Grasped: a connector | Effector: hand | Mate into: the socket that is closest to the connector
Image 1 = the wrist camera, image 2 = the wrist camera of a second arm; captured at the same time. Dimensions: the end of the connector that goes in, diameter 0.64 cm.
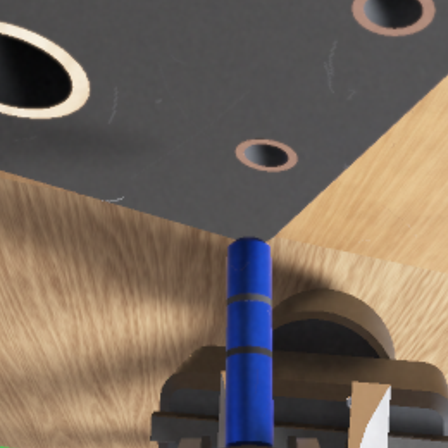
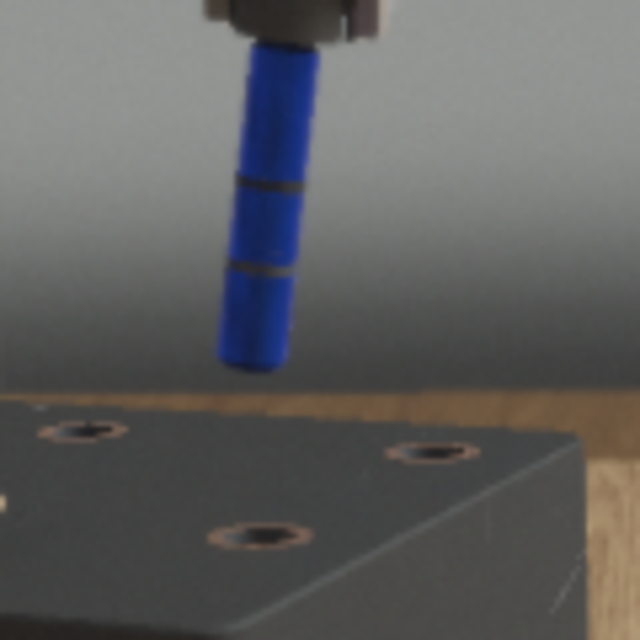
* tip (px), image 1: (248, 243)
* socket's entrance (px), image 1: (266, 155)
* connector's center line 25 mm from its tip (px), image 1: (248, 415)
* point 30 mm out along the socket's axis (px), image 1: (237, 341)
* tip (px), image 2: (249, 368)
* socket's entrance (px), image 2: (260, 536)
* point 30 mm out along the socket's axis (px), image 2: (248, 206)
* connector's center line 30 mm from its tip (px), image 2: (286, 38)
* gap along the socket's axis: 15.3 mm
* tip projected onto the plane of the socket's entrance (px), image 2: (255, 535)
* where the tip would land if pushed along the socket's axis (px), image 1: (263, 153)
